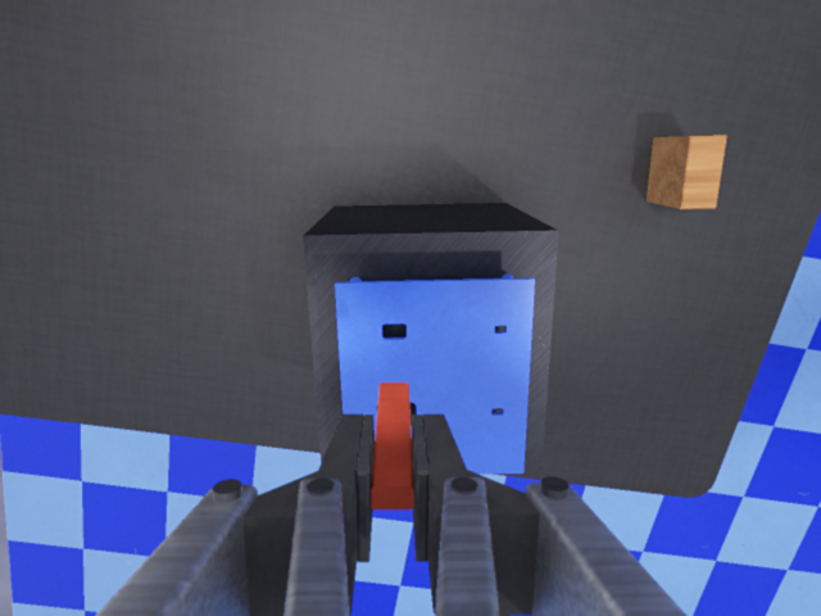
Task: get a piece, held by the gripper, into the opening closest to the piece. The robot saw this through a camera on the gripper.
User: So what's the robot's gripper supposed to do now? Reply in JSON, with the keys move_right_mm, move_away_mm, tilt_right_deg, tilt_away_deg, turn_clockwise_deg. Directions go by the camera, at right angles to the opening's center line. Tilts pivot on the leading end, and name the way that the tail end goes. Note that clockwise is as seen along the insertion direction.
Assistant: {"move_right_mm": -0.3, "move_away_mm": -3.2, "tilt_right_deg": 0, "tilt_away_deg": 0, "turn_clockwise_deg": -2}
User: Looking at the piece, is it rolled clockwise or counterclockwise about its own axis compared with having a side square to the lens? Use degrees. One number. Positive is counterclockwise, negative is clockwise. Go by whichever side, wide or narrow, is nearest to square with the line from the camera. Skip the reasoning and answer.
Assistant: 1
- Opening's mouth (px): (394, 331)
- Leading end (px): (394, 391)
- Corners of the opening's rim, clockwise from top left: (381, 324), (406, 323), (406, 339), (382, 340)
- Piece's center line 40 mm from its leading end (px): (392, 475)
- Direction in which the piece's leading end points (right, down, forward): [-0.02, -0.30, 0.95]
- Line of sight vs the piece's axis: 27°
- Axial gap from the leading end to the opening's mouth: 41.0 mm
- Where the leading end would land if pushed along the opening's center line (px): (394, 340)
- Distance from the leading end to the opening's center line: 3.2 mm
